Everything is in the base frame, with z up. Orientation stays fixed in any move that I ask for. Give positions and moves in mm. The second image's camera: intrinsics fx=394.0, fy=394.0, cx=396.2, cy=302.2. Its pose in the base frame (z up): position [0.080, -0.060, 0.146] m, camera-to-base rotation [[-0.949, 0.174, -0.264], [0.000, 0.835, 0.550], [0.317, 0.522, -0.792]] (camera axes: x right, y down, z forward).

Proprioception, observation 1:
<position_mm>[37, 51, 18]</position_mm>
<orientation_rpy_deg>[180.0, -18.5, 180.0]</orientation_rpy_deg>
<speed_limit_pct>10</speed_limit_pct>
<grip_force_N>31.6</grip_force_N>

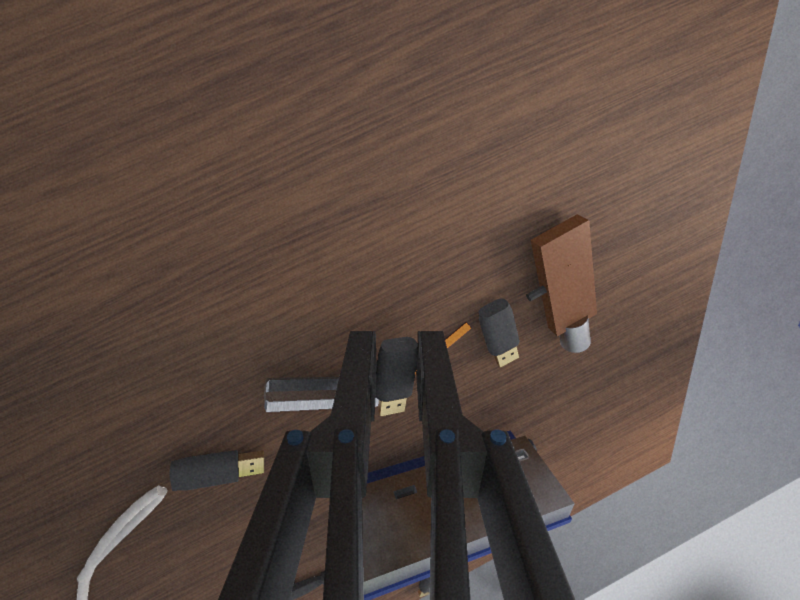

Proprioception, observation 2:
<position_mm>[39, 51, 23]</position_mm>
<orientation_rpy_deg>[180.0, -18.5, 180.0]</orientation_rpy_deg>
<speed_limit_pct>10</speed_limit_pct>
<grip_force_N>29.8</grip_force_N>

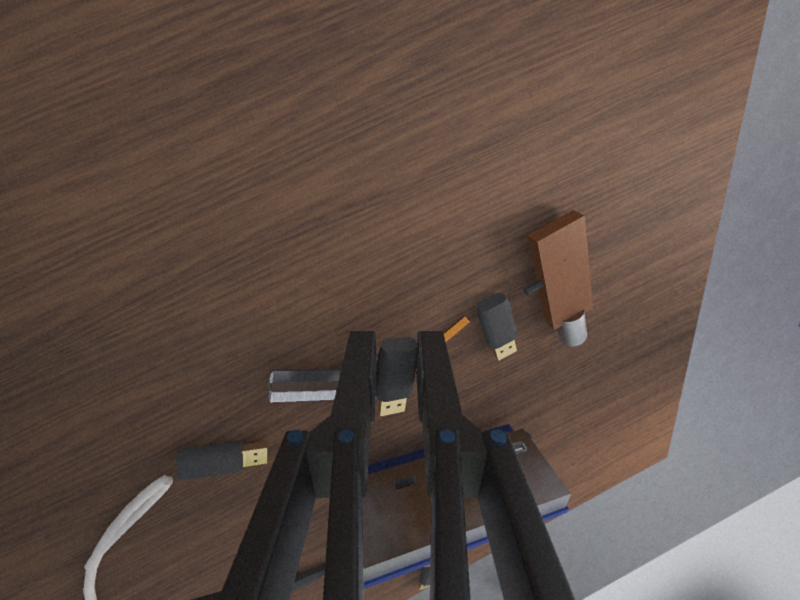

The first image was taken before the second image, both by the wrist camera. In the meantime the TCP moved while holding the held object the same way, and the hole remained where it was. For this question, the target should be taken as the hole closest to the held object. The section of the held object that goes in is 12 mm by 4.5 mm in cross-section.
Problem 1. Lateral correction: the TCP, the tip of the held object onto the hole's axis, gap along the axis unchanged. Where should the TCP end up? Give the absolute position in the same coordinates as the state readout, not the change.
[31, 51, 23]
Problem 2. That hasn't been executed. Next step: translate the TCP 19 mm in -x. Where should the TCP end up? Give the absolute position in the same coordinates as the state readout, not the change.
[20, 51, 23]
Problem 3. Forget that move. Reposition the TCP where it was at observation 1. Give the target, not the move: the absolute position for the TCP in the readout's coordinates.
[37, 51, 18]
